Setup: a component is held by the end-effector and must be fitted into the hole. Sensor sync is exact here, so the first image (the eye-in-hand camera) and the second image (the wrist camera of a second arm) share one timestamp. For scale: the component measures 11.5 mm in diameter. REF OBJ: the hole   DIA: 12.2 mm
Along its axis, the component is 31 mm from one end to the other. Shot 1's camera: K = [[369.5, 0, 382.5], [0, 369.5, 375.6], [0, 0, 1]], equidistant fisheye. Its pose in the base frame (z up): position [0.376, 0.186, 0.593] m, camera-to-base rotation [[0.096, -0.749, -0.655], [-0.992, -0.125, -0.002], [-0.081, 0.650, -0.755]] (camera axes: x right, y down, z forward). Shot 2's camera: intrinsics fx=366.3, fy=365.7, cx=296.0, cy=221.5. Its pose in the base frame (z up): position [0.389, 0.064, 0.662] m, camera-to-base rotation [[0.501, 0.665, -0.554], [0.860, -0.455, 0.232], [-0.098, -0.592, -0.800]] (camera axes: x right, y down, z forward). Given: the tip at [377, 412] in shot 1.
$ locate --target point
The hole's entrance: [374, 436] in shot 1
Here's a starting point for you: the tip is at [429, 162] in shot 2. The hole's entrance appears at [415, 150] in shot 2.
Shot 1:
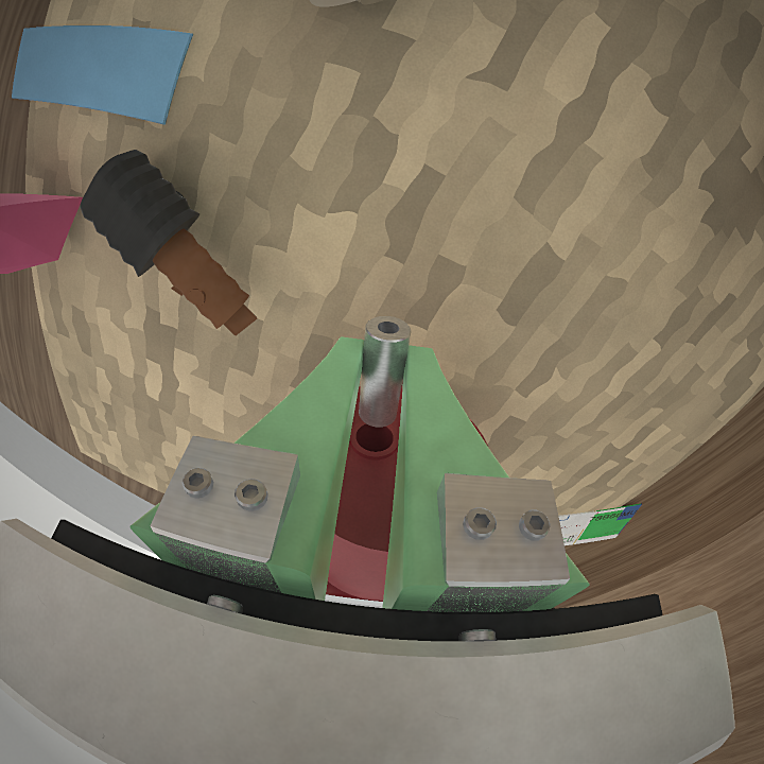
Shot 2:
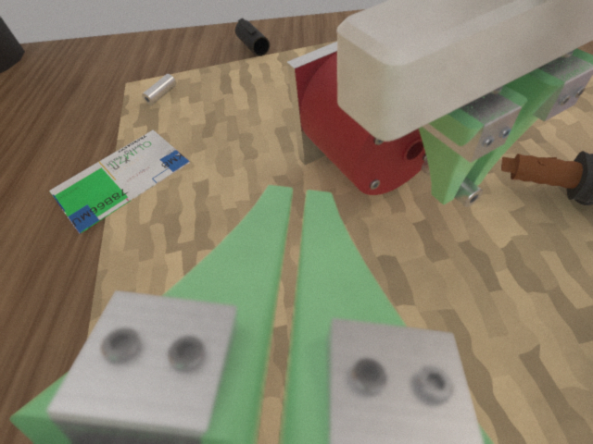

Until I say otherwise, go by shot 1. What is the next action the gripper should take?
It's lined up and straight, so guide it straight in.
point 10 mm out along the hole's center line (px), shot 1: [377, 416]
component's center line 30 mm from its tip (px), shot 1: [388, 330]
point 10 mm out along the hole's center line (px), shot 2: [427, 161]
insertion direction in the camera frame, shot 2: [-0.50, -0.66, 0.55]
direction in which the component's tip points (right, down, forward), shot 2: [-0.50, -0.66, 0.55]
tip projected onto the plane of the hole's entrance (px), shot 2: [415, 150]
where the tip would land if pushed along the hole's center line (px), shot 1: [374, 436]
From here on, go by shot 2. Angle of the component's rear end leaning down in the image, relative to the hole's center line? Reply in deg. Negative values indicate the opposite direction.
0
